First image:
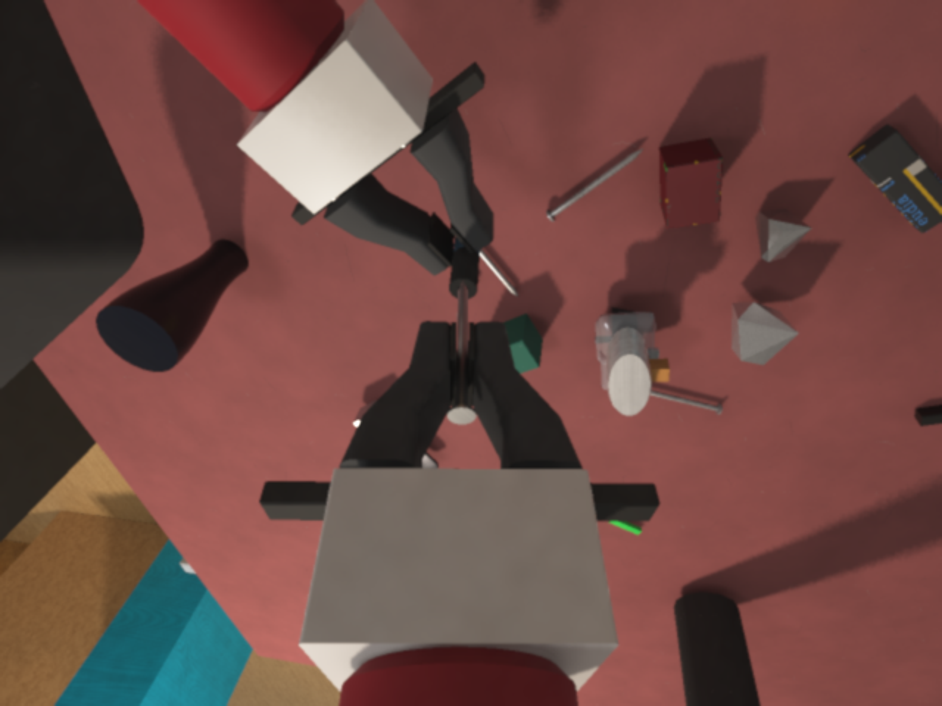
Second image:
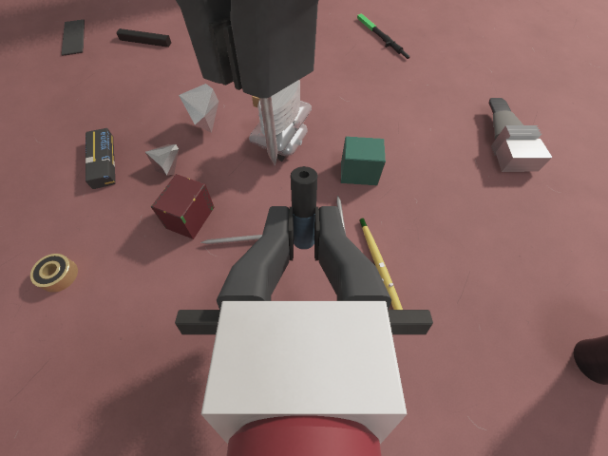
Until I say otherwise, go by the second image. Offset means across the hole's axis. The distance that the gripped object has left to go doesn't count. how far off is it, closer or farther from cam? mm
closer, 11.7 mm
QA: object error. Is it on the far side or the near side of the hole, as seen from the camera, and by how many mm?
Near side, 11.7 mm
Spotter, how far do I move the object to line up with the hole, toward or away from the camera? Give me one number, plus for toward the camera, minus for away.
-11.7 mm
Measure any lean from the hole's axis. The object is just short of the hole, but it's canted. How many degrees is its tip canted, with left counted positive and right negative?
-2°
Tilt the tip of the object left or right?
Left
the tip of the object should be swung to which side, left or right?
left
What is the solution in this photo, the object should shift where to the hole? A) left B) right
B
